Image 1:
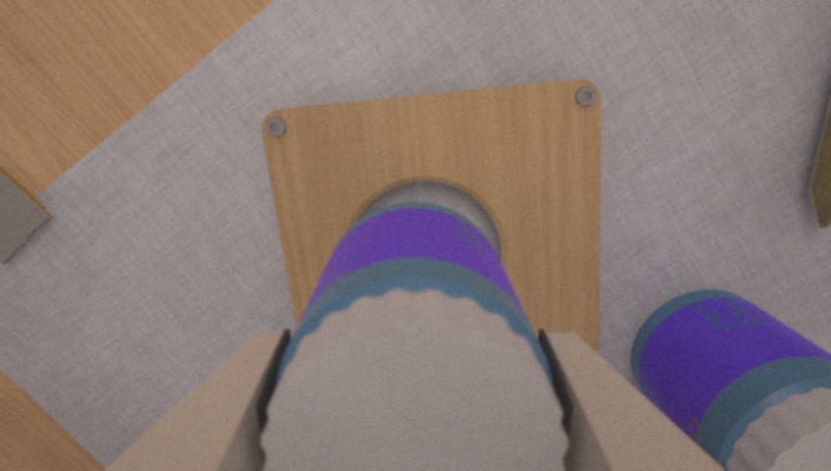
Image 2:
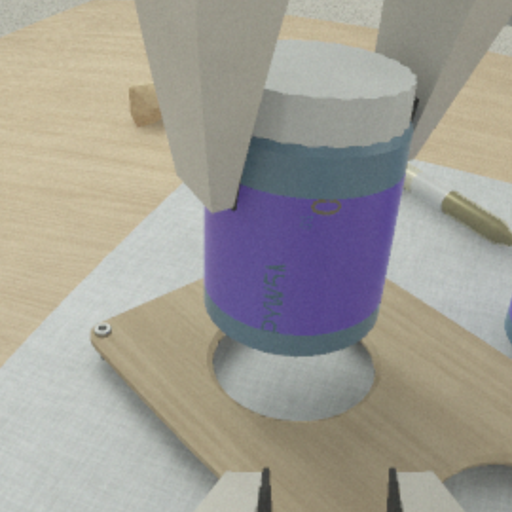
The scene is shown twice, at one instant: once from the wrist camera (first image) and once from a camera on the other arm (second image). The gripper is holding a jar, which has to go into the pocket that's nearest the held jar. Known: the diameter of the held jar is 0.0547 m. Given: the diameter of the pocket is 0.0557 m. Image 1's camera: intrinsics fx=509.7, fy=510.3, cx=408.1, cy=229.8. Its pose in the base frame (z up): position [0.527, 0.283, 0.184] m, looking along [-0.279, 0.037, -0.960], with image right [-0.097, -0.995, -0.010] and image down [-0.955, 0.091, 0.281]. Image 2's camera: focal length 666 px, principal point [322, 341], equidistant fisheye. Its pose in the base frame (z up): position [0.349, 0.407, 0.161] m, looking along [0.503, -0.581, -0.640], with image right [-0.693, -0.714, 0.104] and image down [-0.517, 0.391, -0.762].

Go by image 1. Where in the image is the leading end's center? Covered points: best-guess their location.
[414, 285]

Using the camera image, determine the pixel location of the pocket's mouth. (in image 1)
[424, 258]

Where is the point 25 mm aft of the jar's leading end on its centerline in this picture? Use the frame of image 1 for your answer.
[414, 321]

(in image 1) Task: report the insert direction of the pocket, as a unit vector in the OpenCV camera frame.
[0.01, -0.28, 0.96]

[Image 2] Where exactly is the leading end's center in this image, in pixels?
[291, 303]

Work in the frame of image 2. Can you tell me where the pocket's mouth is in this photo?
[294, 357]

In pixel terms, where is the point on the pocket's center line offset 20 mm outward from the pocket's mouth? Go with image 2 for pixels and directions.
[299, 311]

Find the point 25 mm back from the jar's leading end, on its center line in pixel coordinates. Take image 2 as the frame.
[298, 234]

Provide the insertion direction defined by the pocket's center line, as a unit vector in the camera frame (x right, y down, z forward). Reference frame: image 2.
[-0.10, 0.76, 0.64]

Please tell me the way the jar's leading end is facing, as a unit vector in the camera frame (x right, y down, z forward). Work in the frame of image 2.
[-0.10, 0.76, 0.64]

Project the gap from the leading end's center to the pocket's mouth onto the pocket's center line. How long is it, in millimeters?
24.9 mm

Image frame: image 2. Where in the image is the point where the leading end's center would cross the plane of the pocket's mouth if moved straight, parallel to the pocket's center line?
[286, 362]

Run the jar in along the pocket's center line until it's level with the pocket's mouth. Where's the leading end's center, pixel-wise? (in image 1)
[413, 258]
